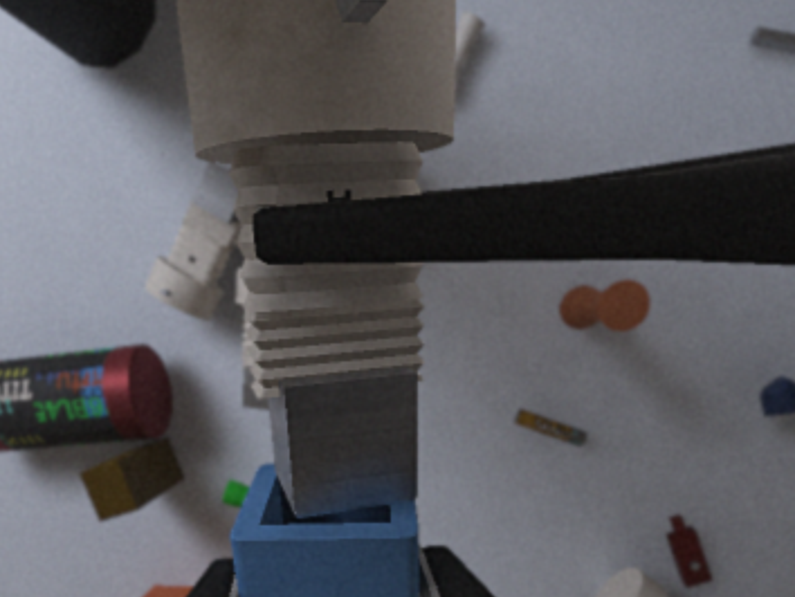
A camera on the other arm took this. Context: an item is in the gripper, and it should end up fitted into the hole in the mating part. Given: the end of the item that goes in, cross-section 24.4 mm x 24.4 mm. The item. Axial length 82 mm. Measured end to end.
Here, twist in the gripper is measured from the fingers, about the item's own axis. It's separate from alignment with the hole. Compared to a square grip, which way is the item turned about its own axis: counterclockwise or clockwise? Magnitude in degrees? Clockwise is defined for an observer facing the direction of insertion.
Counterclockwise, 17 deg

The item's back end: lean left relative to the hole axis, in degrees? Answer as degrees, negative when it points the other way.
0

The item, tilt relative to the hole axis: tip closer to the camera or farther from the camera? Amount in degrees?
Closer, 3 deg

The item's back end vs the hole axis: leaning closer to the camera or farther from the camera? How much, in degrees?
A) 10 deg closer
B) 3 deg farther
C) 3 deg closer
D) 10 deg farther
B

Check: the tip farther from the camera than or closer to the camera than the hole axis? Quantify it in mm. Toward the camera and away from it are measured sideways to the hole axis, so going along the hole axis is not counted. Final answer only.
Closer, 0.3 mm

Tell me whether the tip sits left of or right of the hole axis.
Right

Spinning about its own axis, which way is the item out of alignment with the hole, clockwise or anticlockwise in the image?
It's out anticlockwise.

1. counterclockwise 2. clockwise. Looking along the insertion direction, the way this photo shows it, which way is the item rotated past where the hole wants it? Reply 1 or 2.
1

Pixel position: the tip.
[342, 487]

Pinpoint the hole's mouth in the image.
[328, 494]

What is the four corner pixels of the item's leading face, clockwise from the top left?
[278, 476], [378, 462], [414, 500], [297, 518]

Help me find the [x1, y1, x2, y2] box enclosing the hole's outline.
[259, 468, 390, 525]

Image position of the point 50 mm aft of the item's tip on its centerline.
[328, 228]

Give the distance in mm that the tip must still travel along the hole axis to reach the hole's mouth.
1.5 mm

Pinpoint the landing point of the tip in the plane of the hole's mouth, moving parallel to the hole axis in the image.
[342, 494]

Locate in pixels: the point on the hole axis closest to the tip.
[328, 488]
